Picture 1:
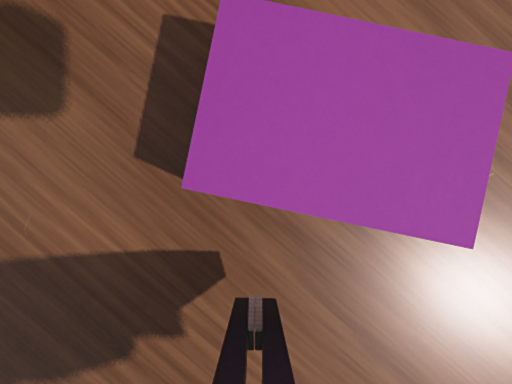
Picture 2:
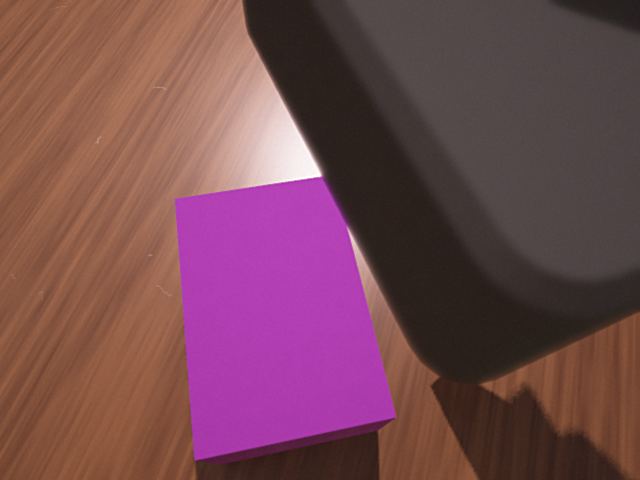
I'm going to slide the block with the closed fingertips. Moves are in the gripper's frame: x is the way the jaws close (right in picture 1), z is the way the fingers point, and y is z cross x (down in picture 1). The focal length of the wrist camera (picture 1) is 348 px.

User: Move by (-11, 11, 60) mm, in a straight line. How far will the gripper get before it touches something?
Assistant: About 31 mm
